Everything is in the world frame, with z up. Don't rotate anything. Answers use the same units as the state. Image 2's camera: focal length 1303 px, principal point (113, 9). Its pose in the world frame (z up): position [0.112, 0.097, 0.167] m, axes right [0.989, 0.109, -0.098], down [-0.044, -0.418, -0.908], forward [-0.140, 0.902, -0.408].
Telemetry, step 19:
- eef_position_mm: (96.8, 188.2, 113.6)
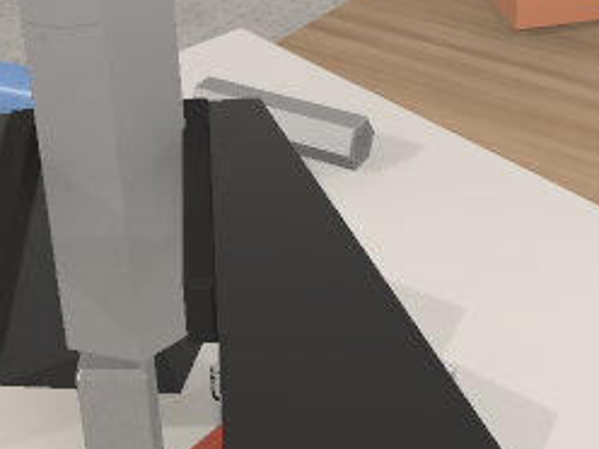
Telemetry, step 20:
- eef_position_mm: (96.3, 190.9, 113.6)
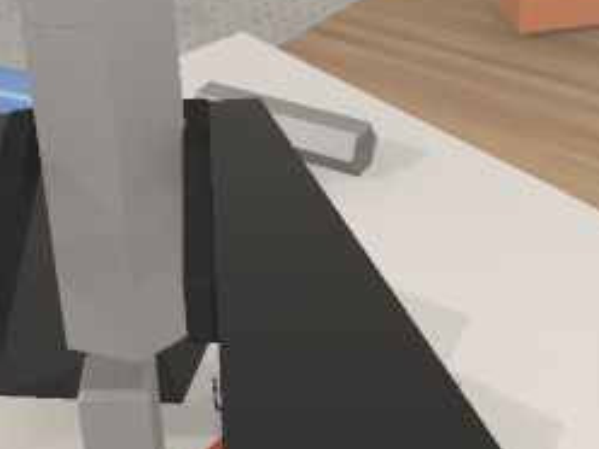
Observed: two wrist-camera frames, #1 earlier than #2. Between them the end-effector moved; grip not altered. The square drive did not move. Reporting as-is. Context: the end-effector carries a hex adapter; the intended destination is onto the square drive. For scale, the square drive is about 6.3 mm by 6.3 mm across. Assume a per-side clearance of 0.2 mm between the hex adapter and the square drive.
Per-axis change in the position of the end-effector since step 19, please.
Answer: (-0.5, 2.7, 0.0)
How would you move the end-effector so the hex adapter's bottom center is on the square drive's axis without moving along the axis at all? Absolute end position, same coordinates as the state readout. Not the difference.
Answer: (94.7, 190.0, 113.6)
